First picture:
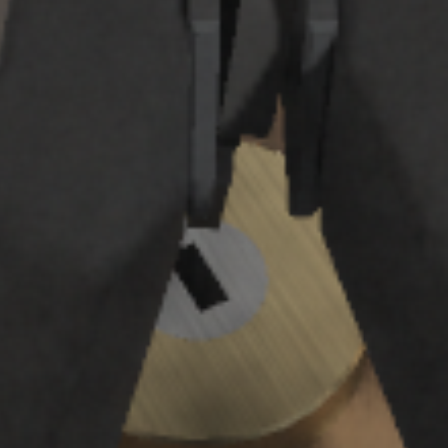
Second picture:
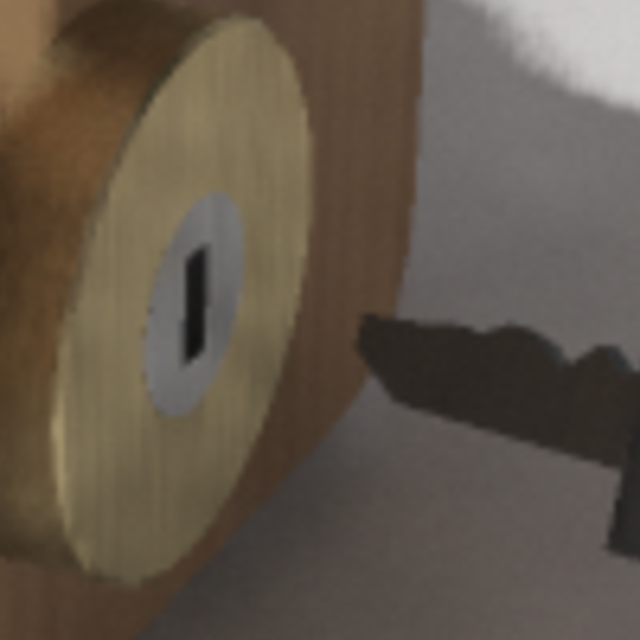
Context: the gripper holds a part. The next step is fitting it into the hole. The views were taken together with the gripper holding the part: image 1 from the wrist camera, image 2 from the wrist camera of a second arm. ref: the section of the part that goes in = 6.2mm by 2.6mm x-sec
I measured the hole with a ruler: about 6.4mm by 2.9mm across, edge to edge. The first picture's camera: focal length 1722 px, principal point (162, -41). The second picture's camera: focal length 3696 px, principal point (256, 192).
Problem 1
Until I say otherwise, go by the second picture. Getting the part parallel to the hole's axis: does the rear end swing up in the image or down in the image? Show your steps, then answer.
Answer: Leading end at (369, 331)
10 mm back along its center line: (542, 382)
If it were straight, that would be at (550, 374)
The difference has a component of 9.5 px down in the image
At about 19.79 px/mm, that's 9.5 / 19.79 = 0.5 mm
Its rear end leans asin(0.5 / 10) = 3° that way, so its leading end points up in the image
=> up
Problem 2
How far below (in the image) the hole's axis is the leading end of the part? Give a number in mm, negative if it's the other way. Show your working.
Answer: Leading end at (369, 331), hole at (195, 304)
Gap along the axis ≈ 10.0 mm
Pushed straight in, it lands at (195, 290)
Its miss has a component of 13.8 px up in the image
Scale that way ≈ 18.99 px/mm
Offset = 13.8 / 18.99 = 0.7 mm
=> -0.7
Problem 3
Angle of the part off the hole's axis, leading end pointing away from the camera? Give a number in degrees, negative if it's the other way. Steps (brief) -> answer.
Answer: Leading end at (369, 331)
10 mm back along its center line: (542, 382)
If it were straight, that would be at (550, 374)
The difference has a component of 5.1 px toward the camera
At about 5.67 px/mm, that's 5.1 / 5.67 = 0.9 mm
Its rear end leans asin(0.9 / 10) = 5° that way, so its leading end points away from the camera
=> 5
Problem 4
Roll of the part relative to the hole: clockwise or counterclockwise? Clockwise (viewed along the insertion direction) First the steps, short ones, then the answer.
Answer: Across its leading end, its midline runs from (364, 349) to (374, 314)
Matched to the hole, that would run from (368, 347) to (370, 315)
So it's rolled about 28° clockwise
=> clockwise
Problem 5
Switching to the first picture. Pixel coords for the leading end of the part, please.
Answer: (203, 219)
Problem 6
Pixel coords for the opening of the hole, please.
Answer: (197, 277)
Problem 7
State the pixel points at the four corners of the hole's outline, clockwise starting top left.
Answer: (164, 255), (194, 242), (229, 299), (200, 313)
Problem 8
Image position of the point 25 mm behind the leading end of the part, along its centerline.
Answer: (240, 9)
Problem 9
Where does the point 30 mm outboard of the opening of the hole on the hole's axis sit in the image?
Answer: (203, 56)
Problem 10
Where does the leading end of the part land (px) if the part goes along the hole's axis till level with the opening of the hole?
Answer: (201, 284)
